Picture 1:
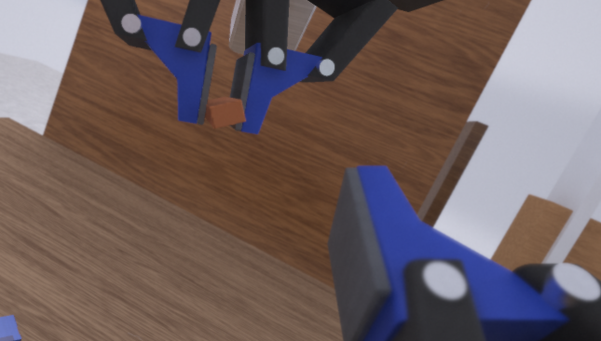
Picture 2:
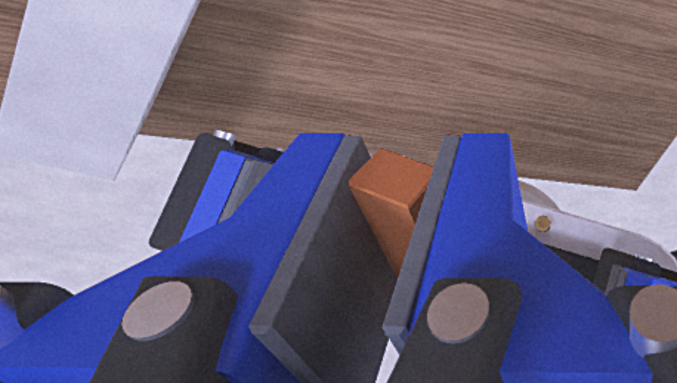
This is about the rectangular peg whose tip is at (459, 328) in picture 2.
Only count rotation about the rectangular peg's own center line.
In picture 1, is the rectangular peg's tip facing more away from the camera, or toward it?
toward

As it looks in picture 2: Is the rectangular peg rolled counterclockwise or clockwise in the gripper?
clockwise

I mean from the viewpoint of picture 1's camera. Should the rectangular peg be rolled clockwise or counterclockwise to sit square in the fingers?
clockwise
